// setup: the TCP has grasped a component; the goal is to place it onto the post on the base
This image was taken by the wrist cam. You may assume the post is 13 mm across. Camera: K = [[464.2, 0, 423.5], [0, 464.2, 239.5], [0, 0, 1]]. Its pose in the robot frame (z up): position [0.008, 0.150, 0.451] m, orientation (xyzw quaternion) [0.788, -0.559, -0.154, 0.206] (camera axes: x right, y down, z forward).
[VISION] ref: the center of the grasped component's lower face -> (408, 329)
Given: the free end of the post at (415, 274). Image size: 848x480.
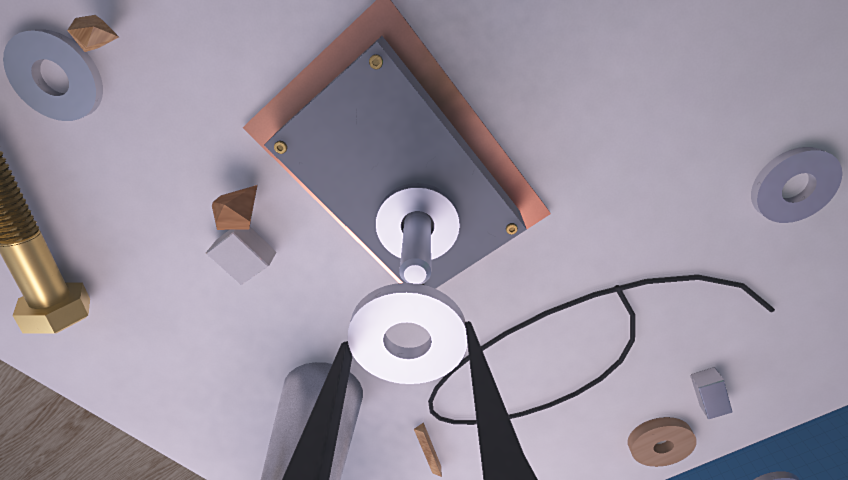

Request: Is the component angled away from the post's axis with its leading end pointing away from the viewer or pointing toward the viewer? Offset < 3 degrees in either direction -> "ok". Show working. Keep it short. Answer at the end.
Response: If it were straight, the component would be seen about 41° from end-on
It's seen about 41° from end-on
Its tail end leans 41 - 41 = 0°
Answer: ok
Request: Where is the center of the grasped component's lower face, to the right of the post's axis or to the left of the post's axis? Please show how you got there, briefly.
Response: Leading end at (408, 329), post at (415, 274)
Gap along the axis ≈ 31.7 mm
Pushed straight on, it lands at (411, 277)
Its miss has a component of 3.4 px to the left
Scale that way ≈ 2.48 px/mm
Offset = 3.4 / 2.48 = 1.4 mm
Answer: Left
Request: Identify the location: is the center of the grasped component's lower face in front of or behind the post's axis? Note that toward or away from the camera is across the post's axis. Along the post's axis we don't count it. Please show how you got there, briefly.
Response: Leading end at (408, 329), post at (415, 274)
Gap along the axis ≈ 31.7 mm
Pushed straight on, it lands at (411, 277)
Its miss has a component of 3.2 px away from the viewer
Scale that way ≈ 2.06 px/mm
Offset = 3.2 / 2.06 = 1.6 mm
Answer: Behind
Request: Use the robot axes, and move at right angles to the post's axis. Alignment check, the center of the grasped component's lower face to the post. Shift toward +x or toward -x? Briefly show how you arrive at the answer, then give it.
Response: Move to the right ≈ 1.4 mm, along [0.27, -0.96, 0.00]
Move away from the viewer ≈ -1.6 mm, along [-0.96, -0.27, 0.00]
x: 1.4 × 0.27 + -1.6 × -0.96 = 1.9 mm
Answer: +x
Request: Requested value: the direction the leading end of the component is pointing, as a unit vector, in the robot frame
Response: [0.01, -0.01, -1.00]
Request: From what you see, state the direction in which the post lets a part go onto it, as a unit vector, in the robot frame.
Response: [0.00, 0.00, -1.00]
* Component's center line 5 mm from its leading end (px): (407, 339)
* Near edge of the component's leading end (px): (410, 282)
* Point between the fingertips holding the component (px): (407, 337)
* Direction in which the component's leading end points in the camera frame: [0.03, -0.50, 0.87]
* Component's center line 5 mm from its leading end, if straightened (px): (407, 339)
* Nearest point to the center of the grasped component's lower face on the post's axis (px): (412, 326)
